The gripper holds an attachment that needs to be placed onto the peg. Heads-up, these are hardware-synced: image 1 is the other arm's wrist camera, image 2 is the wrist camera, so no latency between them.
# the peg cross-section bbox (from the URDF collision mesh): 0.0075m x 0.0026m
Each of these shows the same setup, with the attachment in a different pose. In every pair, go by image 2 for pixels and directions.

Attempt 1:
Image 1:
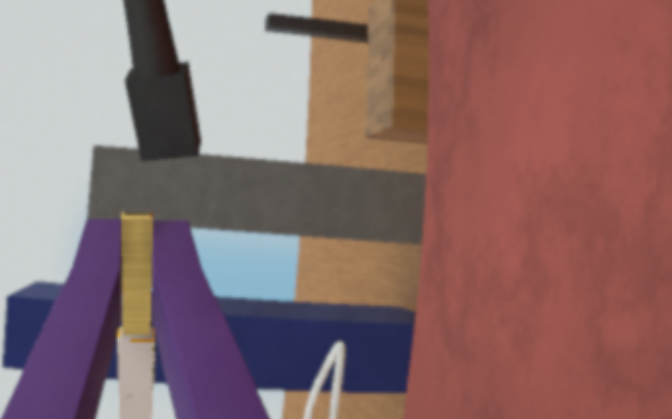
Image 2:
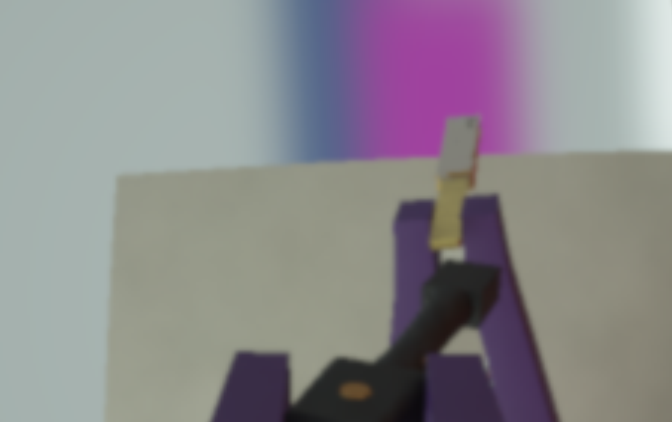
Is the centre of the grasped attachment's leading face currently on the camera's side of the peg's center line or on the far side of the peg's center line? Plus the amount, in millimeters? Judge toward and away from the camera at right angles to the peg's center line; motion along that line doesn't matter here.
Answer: camera's side, 1 mm

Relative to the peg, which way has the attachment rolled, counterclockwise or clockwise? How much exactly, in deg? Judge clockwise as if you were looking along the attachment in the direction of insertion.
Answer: clockwise, 8.6°

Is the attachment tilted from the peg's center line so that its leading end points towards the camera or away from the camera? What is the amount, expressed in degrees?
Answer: away, 6.1°

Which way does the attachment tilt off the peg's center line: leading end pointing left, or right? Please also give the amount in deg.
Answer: right, 12.7°
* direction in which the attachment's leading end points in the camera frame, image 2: [0.35, -0.32, 0.88]

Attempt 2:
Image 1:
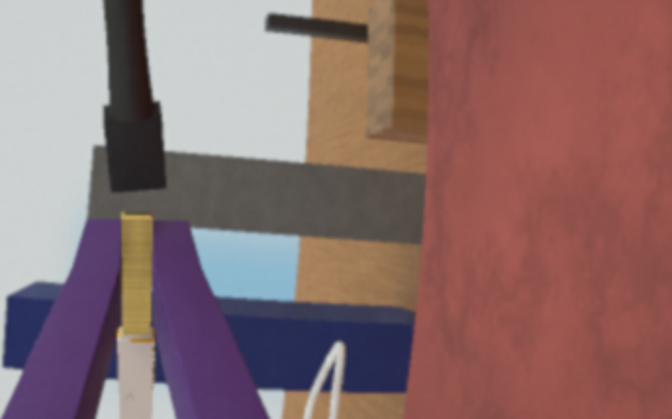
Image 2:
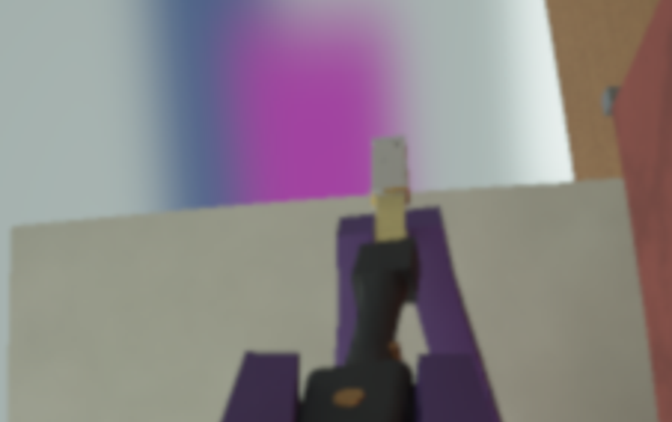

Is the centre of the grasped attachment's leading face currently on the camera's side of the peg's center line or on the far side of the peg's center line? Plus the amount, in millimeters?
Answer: camera's side, 3 mm

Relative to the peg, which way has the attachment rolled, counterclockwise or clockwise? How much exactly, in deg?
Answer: counterclockwise, 2.9°

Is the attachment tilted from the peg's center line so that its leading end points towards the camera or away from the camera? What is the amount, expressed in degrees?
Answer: away, 0.7°

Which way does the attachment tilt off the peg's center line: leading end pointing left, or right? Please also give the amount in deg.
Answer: right, 4.3°
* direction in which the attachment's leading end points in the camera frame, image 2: [0.11, -0.40, 0.91]

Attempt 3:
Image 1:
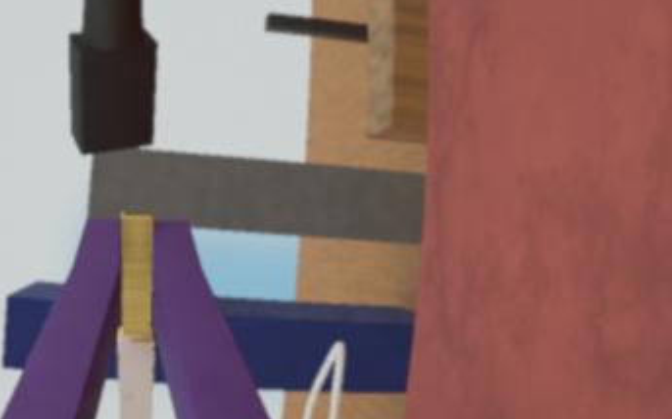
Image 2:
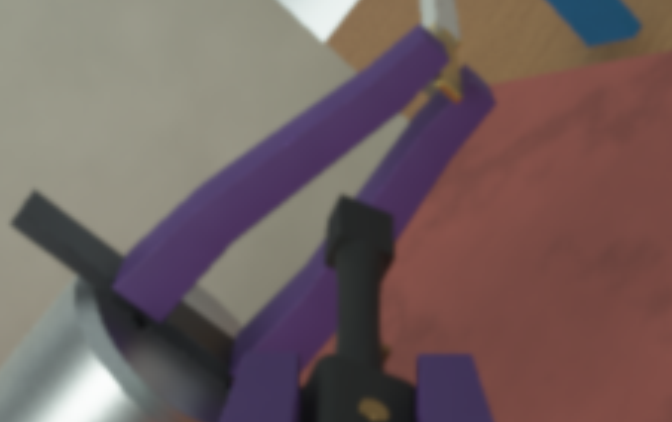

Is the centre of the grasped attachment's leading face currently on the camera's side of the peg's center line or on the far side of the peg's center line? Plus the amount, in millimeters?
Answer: far side, 15 mm

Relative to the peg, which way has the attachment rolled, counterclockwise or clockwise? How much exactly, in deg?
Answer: counterclockwise, 17.9°

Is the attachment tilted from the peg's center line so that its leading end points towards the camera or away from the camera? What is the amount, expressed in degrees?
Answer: away, 0.3°

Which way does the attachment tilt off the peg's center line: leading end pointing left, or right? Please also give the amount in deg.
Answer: left, 1.8°
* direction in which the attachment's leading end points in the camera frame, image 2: [0.01, -0.53, 0.85]

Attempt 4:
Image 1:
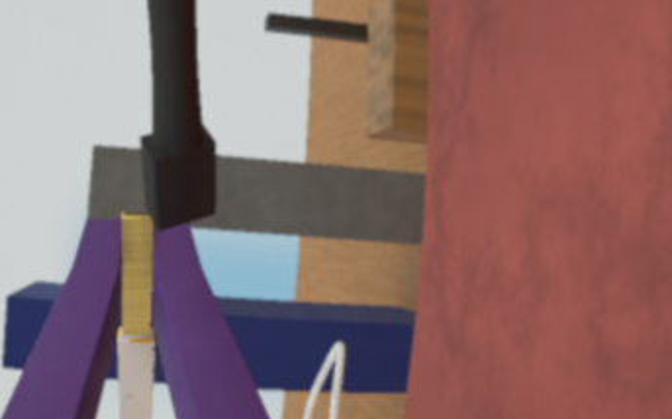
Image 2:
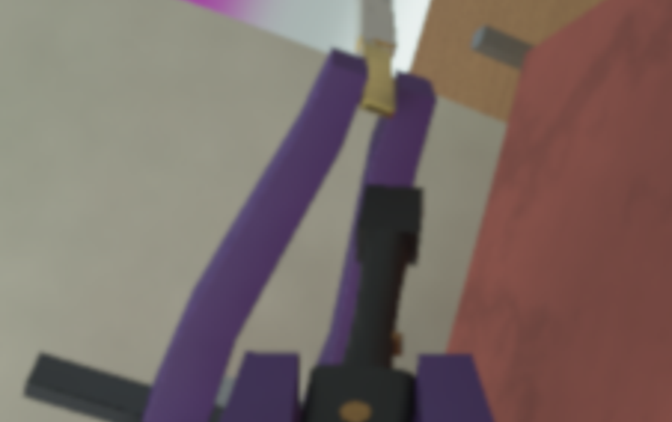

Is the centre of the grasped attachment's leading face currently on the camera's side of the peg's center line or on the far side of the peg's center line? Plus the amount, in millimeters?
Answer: far side, 17 mm

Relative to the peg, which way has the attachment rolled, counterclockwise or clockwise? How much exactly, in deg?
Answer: counterclockwise, 19.2°

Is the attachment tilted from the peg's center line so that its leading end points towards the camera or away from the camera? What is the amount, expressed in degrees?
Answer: towards, 3.6°

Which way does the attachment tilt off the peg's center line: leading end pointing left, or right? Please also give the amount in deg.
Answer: right, 6.1°
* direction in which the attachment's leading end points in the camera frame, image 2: [0.12, -0.58, 0.80]

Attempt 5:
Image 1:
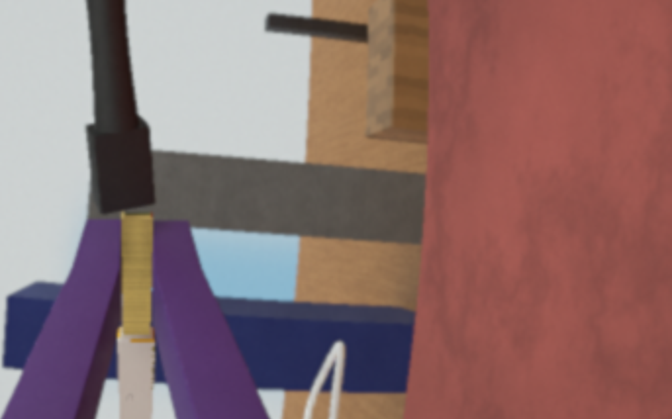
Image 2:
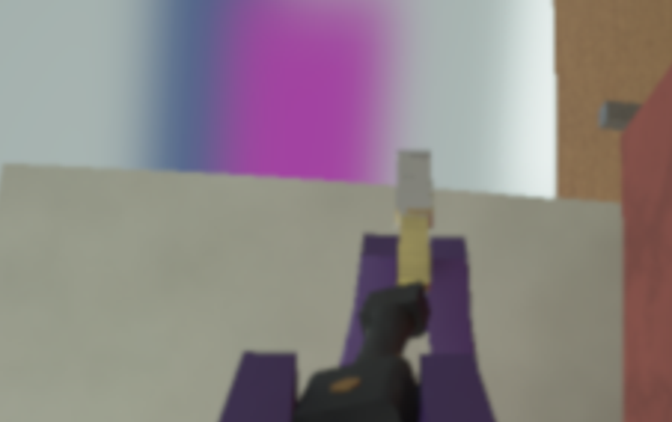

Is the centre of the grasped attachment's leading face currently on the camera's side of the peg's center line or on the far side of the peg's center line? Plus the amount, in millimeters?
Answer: far side, 2 mm

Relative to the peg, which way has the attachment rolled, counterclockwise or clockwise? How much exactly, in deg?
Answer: counterclockwise, 16.7°

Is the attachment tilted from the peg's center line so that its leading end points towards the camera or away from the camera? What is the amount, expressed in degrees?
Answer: away, 11.4°

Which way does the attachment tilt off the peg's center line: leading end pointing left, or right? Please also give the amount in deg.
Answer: right, 4.6°
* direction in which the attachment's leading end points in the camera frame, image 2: [0.14, -0.24, 0.96]
